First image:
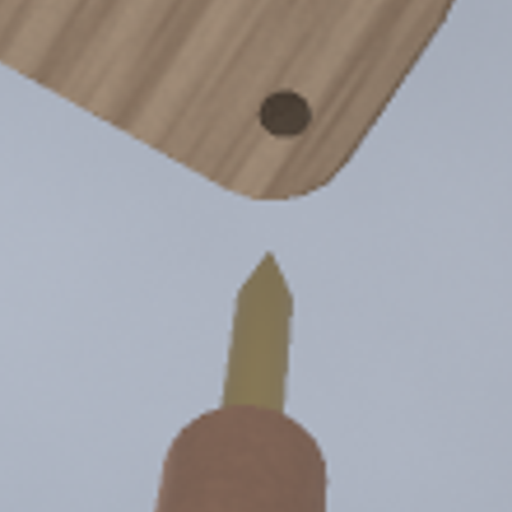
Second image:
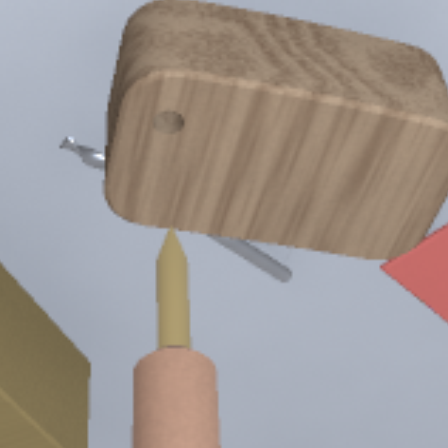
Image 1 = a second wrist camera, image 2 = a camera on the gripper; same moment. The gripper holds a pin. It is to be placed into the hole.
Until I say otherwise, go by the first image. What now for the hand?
It's lined up and straight, so guide it straight in.
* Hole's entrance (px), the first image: (285, 114)
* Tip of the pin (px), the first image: (269, 256)
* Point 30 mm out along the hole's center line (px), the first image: (262, 313)
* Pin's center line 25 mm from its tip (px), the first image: (243, 487)
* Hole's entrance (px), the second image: (168, 122)
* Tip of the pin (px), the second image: (171, 228)
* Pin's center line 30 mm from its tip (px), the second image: (175, 415)
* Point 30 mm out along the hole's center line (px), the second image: (172, 268)
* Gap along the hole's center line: 23 mm
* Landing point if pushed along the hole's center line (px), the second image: (168, 122)
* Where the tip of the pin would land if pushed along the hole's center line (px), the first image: (285, 114)
